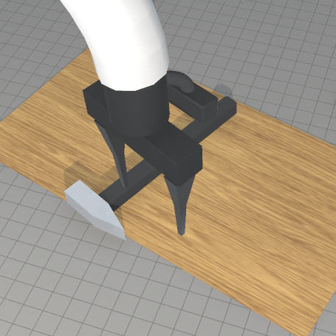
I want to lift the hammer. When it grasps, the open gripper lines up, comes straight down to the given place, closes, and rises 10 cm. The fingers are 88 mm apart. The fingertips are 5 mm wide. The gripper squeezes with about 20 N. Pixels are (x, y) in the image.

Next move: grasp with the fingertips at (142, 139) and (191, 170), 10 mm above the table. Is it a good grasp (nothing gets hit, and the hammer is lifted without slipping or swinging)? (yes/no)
no
